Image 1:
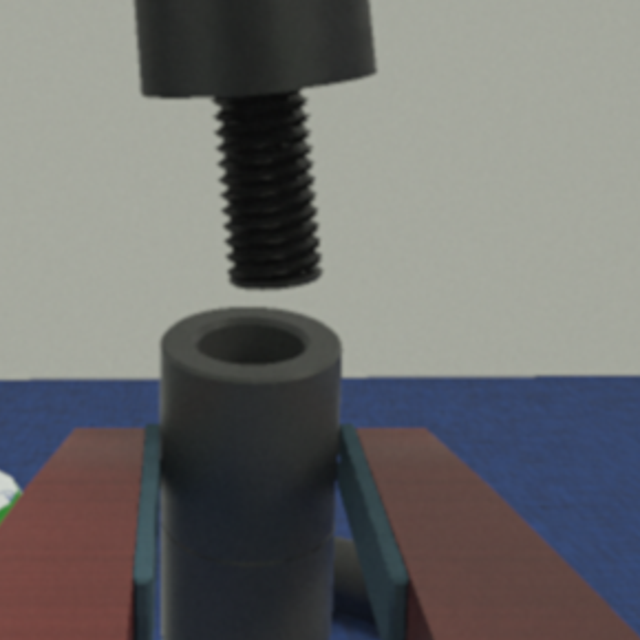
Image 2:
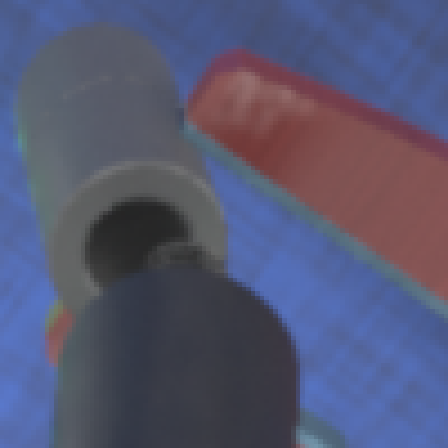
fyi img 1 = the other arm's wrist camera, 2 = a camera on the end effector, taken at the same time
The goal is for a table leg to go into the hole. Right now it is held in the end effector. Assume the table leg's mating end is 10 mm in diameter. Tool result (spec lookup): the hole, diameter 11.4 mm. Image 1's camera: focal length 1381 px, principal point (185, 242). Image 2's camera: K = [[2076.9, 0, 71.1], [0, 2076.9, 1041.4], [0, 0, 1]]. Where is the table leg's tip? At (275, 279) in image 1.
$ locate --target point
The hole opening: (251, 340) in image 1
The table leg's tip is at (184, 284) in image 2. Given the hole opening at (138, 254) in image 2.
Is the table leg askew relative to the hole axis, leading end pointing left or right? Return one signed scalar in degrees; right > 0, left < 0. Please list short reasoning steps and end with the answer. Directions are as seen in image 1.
Leading end at (275, 279)
20 mm back along its center line: (258, 84)
If it were straight, that would be at (280, 88)
The difference has a component of 22.1 px left
At about 10.18 px/mm, that's 22.1 / 10.18 = 2.2 mm
Its rear end leans asin(2.2 / 20) = 6° that way, so its leading end points right
Final answer: 6
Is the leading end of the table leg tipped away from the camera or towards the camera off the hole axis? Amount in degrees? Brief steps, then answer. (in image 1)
If it were straight, the table leg would be seen about 69° from end-on
It's seen about 77° from end-on
Its rear end leans 77 - 69 = 8° away from the camera, so its leading end points towards the camera
Final answer: towards, 8°
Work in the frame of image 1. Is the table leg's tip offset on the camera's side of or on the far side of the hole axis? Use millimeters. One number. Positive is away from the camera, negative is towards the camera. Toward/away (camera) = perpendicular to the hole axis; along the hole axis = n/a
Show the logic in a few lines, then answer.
Image 1: leading end at (275, 279), hole at (251, 340)
Image 2: leading end at (184, 284), hole at (138, 254)
Let g be the gap along the axis, d the offset away from image 1's camera, and s the offset to the right in image 1
s ≈ 2.5 mm
In image 1 it looks 6.2 mm out along the axis: 0.91 g + 0.41 d = 6.2
In image 2 it looks 4.2 mm out along the axis: 0.45 g - 0.72 d - 0.53 s = 4.2
Solving: g = 8.0 mm, d = -2.7 mm
Final answer: -2.7
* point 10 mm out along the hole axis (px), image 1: (252, 251)
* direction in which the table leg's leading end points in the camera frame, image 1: [0.10, 0.98, 0.20]
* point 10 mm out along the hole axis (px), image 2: (152, 298)
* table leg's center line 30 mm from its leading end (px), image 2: (174, 437)
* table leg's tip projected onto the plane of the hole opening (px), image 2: (172, 248)
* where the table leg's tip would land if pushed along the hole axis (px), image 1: (274, 350)
